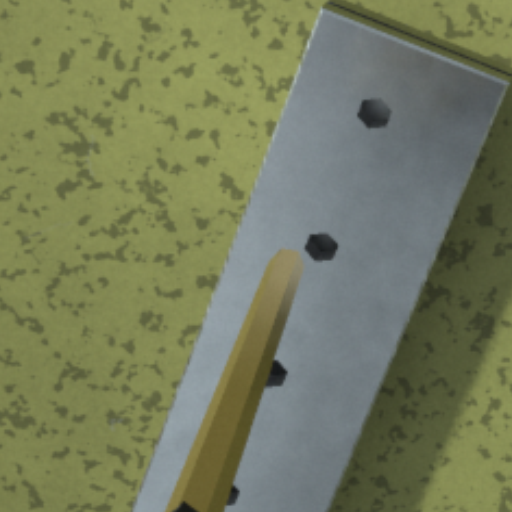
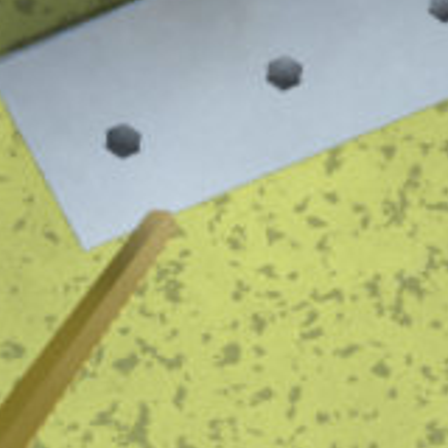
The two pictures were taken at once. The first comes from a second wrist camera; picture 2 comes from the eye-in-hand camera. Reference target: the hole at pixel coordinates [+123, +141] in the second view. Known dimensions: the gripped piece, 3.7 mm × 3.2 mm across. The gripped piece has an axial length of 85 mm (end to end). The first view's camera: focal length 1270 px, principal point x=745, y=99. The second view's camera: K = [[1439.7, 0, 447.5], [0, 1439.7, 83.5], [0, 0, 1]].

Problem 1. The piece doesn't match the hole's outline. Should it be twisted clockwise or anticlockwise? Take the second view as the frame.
anticlockwise

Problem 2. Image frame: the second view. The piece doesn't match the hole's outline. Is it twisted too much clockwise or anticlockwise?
clockwise

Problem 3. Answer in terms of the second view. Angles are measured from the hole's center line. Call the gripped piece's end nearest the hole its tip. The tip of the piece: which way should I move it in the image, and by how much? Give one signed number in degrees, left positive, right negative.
9°

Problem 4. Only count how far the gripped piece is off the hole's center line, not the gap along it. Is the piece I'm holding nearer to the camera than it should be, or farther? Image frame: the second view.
It's nearer than it should be.

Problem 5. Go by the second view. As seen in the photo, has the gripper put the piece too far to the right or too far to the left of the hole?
It has put it too far to the right.
